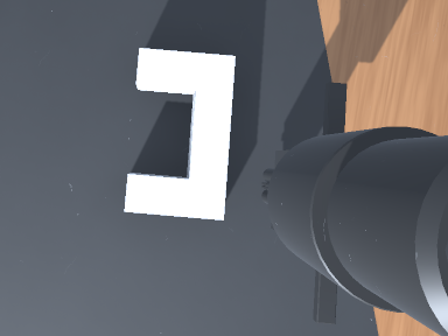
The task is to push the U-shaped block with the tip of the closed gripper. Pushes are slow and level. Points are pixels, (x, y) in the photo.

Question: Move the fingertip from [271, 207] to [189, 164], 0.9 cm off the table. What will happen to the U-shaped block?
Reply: It slides, and turns clockwise by about 20° (seen from above).
